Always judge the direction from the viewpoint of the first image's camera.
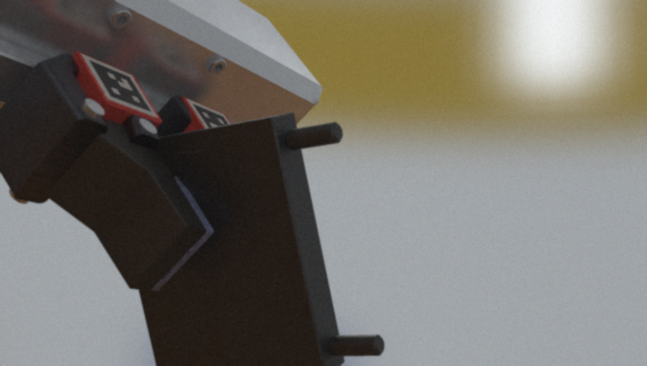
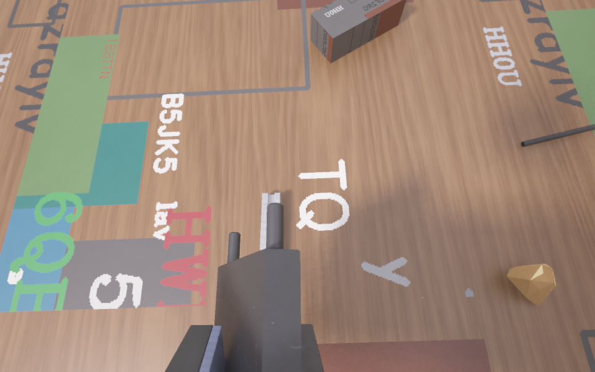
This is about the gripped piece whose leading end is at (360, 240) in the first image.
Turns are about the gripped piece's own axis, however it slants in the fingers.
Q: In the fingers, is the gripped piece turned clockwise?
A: No
